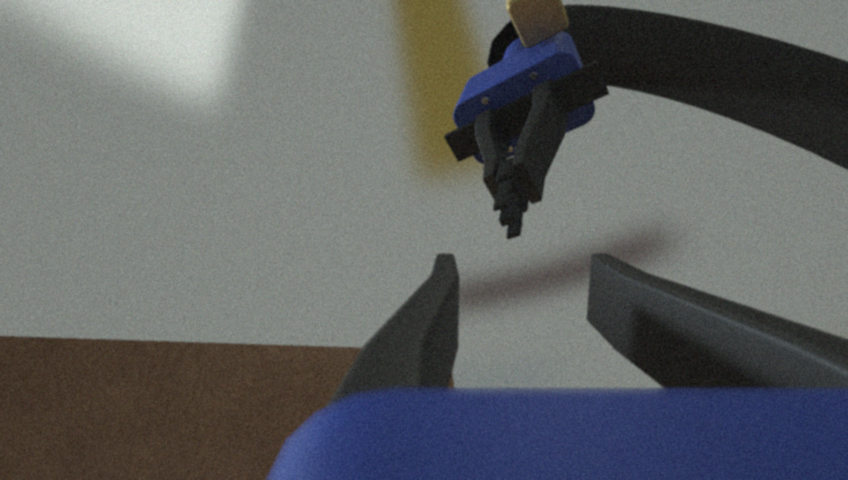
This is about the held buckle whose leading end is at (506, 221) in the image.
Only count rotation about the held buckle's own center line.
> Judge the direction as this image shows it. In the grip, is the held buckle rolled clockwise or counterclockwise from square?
Clockwise

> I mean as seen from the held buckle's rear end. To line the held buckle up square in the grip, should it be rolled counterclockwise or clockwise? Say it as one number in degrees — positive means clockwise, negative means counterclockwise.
+2

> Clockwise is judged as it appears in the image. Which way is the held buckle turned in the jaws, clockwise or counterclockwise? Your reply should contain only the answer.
Clockwise
